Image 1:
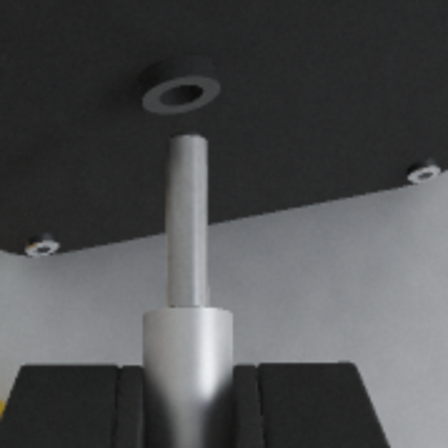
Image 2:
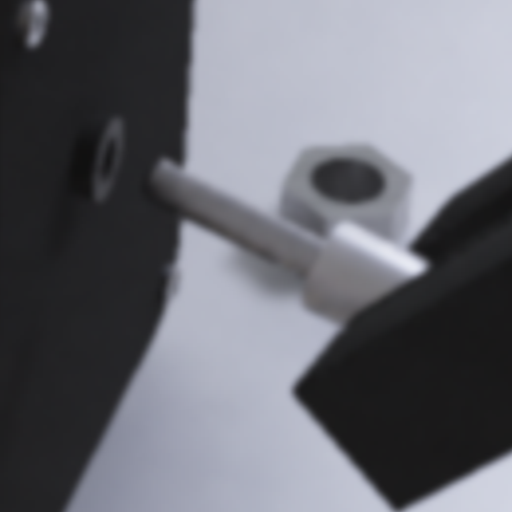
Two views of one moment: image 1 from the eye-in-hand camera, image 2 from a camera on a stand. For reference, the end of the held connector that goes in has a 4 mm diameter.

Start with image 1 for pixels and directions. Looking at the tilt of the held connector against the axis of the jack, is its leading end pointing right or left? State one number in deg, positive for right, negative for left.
12
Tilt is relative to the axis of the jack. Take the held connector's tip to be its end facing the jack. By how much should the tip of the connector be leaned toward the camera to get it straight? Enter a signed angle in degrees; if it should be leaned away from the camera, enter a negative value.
-7°
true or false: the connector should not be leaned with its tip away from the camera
false
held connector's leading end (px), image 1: x=186, y=135
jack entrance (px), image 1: x=181, y=95
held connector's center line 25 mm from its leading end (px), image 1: x=188, y=387
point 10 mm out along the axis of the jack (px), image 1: x=201, y=186
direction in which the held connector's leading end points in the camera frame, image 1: [-0.01, -0.97, 0.23]
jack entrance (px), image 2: x=108, y=159
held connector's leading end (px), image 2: x=150, y=177
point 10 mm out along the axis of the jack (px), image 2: x=213, y=184
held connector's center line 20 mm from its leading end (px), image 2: x=345, y=275
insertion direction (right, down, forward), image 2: [-0.94, -0.20, 0.28]
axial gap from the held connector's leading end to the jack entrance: 4.1 mm
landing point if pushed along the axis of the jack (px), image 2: x=106, y=167
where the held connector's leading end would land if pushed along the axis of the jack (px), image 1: x=178, y=98
